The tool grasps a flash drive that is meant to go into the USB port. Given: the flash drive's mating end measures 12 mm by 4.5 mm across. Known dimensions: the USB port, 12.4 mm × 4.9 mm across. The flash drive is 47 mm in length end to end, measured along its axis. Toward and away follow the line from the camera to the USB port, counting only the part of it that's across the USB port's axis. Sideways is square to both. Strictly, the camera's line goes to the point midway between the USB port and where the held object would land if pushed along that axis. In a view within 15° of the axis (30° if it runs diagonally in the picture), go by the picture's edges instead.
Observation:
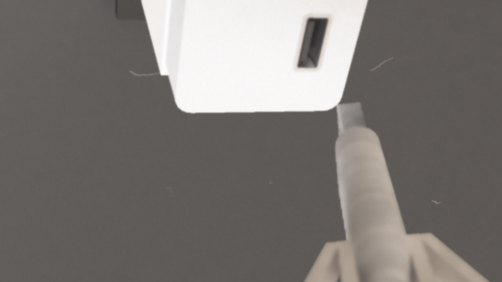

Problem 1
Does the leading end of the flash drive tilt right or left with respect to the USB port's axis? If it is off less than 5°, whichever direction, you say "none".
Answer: Right
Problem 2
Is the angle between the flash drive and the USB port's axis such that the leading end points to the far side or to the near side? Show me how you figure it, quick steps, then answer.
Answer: Leading end at (350, 130)
30 mm back along its center line: (372, 228)
If it were straight, that would be at (418, 245)
The difference has a component of 30.3 px to the near side
At about 4.07 px/mm, that's 30.3 / 4.07 = 7.4 mm
Its rear end leans asin(7.4 / 30) = 14° that way, so its leading end points to the far side
Answer: Far side
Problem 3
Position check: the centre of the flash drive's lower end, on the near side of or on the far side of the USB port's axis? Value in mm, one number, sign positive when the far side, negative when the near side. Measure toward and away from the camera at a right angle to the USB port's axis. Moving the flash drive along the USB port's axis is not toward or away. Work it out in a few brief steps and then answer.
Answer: Leading end at (350, 130), USB port at (312, 43)
Gap along the axis ≈ 26.1 mm
Pushed straight in, it lands at (308, 60)
Its miss has a component of 12.2 px to the far side
Scale that way ≈ 3.74 px/mm
Offset = 12.2 / 3.74 = 3.3 mm
Answer: +3.3
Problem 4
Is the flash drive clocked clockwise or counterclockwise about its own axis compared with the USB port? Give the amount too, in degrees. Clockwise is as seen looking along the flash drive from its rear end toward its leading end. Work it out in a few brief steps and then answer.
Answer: Across its leading end, its midline runs from (338, 132) to (362, 129)
Matched to the USB port, that would run from (339, 129) to (362, 132)
So it's rolled about 15° counterclockwise
Answer: Counterclockwise, 15°
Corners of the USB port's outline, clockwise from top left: (307, 17), (329, 17), (317, 68), (296, 68)
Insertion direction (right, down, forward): [-0.25, -0.59, 0.77]
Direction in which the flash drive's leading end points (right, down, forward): [0.00, -0.49, 0.87]
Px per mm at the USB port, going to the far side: 3.8
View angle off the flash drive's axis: 30°
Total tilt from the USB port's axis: 17°
